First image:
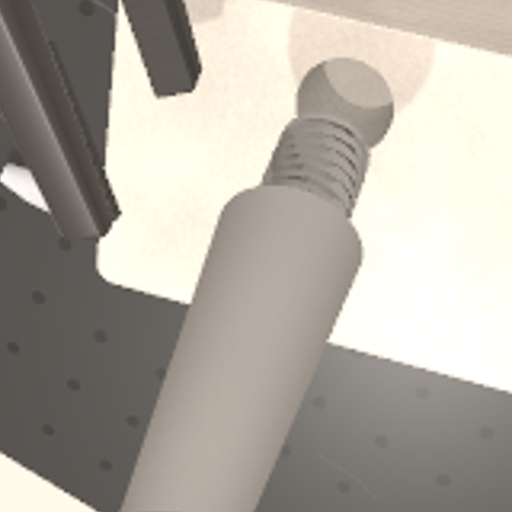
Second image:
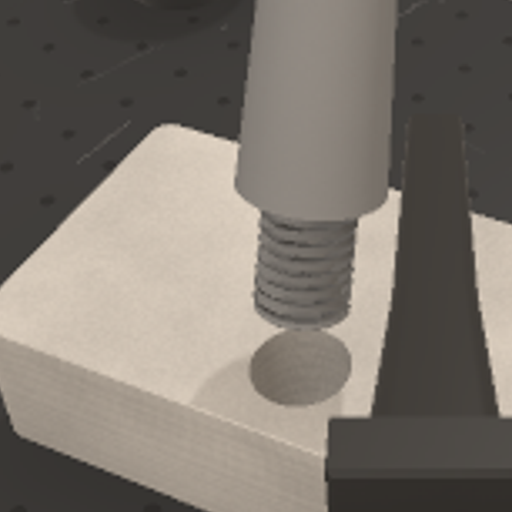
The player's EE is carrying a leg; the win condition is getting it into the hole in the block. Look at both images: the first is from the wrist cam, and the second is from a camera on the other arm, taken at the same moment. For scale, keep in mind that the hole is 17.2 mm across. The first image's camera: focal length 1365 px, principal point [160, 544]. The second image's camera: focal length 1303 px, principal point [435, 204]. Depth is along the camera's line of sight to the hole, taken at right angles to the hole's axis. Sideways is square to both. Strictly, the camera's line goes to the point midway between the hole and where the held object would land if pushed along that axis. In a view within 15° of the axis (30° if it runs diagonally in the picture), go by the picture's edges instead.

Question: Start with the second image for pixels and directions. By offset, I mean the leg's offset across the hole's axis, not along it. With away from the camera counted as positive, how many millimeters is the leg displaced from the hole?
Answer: 1.8 mm

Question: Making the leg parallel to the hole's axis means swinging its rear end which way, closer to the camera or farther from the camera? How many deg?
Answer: Closer, 16°

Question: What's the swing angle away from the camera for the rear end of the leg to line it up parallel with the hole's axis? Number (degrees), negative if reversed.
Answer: -16

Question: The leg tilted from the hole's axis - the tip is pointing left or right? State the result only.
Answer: Left

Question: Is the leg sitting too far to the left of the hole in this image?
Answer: No

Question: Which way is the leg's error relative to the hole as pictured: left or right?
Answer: Right

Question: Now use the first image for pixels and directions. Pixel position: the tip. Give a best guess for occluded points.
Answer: [325, 147]

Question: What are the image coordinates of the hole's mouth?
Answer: [344, 107]

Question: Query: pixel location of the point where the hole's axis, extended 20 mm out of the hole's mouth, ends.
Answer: [316, 155]

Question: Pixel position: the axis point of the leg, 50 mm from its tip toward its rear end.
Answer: [237, 378]

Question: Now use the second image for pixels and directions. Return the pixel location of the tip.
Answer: [301, 308]

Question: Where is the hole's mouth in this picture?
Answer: [300, 366]

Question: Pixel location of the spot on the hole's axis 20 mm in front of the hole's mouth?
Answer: [290, 282]

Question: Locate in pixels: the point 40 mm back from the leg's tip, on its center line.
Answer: [321, 75]

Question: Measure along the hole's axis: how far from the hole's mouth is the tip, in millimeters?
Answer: 11.9 mm

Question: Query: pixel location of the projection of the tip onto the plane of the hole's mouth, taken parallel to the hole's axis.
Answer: [306, 357]

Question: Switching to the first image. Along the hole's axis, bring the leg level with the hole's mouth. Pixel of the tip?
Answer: [341, 119]
